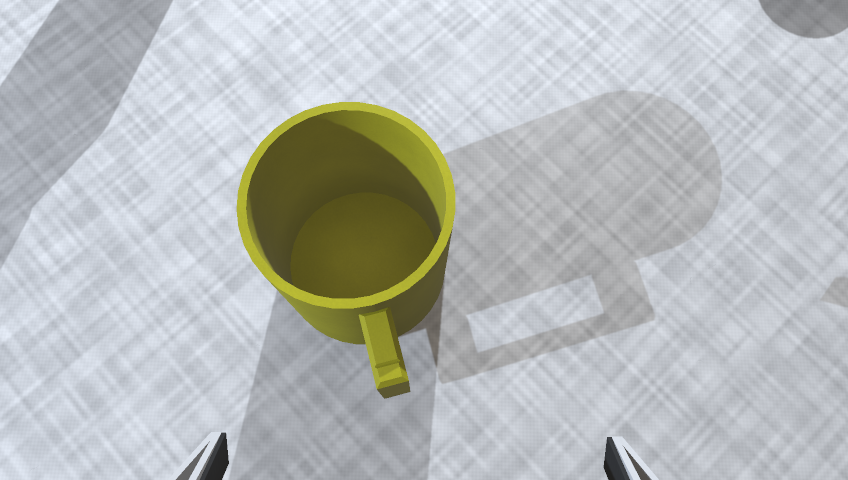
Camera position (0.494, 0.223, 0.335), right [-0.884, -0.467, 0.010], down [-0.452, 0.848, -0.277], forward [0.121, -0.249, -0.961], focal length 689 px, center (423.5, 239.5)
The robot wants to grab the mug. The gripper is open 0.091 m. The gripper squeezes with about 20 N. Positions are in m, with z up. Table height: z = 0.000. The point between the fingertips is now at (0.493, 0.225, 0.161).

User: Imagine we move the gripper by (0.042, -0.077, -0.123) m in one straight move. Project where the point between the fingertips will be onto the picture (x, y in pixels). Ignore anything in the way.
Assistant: (415, 240)

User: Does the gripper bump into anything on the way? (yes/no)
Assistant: yes

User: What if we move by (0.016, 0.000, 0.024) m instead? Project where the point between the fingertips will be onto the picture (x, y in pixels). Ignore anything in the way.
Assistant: (351, 415)

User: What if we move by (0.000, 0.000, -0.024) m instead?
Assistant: (417, 447)
